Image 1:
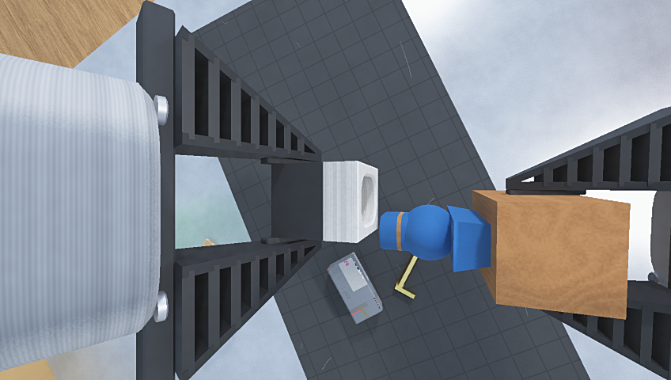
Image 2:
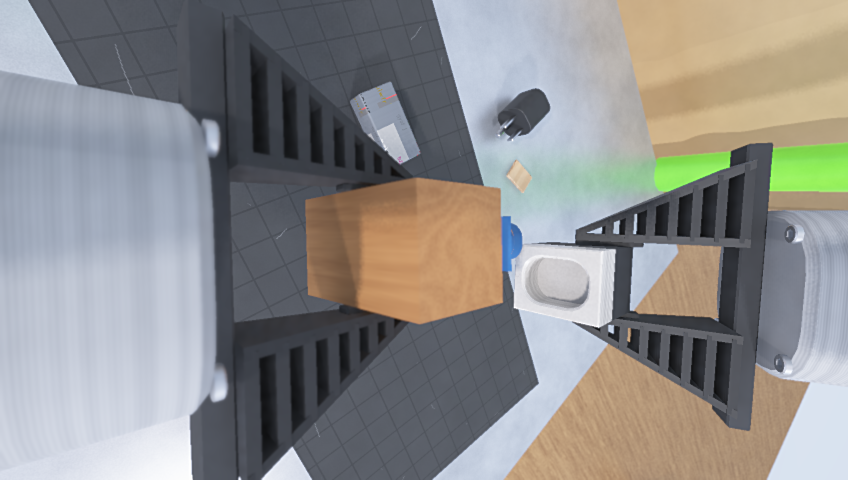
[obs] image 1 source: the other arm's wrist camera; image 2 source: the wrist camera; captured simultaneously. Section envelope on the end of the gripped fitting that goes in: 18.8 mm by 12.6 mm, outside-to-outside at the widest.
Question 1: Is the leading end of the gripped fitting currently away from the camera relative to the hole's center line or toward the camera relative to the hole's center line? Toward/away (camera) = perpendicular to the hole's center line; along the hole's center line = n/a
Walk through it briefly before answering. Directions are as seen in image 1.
Image 1: leading end at x=383, y=229, hole at x=369, y=200
Image 2: leading end at x=500, y=240, hole at x=553, y=282
Let g be the gap along the axis, d the offset away from image 1's camera, and s the offset downward in image 1
s ≈ 10.0 mm
In image 1 it looks 5.3 mm out along the axis: 0.98 g + 0.21 d - 0.01 s = 5.3
In image 2 it looks 13.1 mm out along the axis: 0.47 g + 0.79 d - 0.39 s = 13.1
Solving: g = 1.0 mm, d = 20.9 mm
So: away
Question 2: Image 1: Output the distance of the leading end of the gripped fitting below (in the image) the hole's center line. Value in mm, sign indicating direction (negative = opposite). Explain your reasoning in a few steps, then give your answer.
Leading end at x=383, y=229, hole at x=369, y=200
Gap along the axis ≈ 1.1 mm
Pushed straight in, it lands at x=380, y=229
Its miss has a component of 28.6 px down in the image
Scale that way ≈ 2.87 px/mm
Offset = 28.6 / 2.87 = 10.0 mm
So: 10.0
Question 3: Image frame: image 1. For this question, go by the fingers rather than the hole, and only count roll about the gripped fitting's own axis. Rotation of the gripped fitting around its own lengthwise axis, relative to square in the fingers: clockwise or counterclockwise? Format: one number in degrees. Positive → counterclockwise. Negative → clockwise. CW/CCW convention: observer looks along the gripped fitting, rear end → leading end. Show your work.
Across its leading end, its midline runs from x=383, y=213 to x=383, y=244
Square in the fingers, that would run from x=383, y=213 to x=383, y=244
So it's rolled about 0°
So: 0
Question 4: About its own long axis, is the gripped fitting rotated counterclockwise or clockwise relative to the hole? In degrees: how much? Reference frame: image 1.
3° counterclockwise
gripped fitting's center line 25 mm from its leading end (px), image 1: x=454, y=232
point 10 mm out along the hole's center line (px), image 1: x=402, y=200
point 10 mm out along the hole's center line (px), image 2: x=536, y=286
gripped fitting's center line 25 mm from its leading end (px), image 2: x=451, y=243
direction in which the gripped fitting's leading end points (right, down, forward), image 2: [0.73, -0.03, 0.68]
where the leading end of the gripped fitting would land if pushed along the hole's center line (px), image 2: x=501, y=240
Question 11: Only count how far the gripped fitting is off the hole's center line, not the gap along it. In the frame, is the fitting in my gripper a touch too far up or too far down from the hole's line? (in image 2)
up
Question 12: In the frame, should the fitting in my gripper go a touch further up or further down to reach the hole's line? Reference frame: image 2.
down
